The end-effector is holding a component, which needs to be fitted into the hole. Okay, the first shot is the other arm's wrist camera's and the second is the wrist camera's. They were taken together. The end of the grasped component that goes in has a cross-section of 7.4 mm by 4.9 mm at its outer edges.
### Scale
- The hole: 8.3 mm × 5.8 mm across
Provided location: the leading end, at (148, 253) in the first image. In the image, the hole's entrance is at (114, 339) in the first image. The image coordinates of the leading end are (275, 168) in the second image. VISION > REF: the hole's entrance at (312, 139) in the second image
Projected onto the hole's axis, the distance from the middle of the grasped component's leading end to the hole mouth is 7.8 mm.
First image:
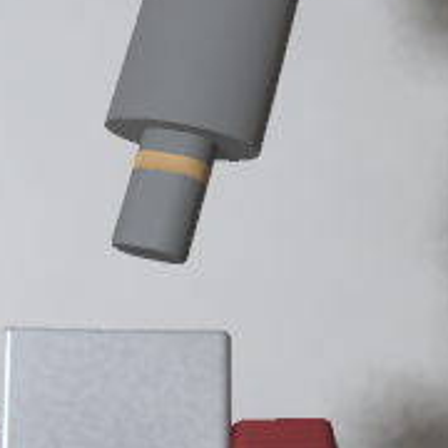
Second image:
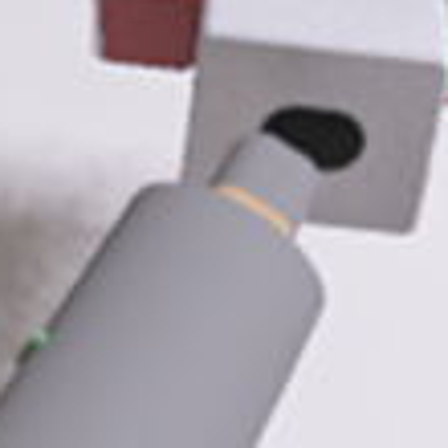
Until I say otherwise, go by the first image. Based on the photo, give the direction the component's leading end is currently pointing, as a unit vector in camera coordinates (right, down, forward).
[-0.27, 0.85, -0.45]
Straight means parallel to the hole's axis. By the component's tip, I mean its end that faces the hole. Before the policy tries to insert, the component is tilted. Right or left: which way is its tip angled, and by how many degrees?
Left, 15.1 degrees
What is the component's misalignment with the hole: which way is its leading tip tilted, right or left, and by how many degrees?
Left, 15.1 degrees
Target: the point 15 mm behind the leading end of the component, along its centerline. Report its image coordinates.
(190, 106)
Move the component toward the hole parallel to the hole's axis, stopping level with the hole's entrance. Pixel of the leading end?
(147, 337)
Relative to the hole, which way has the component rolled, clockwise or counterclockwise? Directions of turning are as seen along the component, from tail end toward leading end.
Clockwise
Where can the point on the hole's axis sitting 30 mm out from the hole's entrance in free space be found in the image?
(120, 38)
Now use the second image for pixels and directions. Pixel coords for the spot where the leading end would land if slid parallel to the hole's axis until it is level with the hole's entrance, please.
(279, 112)
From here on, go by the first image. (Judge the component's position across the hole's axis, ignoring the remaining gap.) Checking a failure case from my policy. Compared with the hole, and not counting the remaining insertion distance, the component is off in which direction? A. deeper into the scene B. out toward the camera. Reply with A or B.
B
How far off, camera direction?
2.1 mm too close to the camera.
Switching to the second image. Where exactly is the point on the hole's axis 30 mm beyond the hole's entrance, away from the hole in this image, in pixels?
(302, 389)
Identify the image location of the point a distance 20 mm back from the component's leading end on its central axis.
(186, 326)
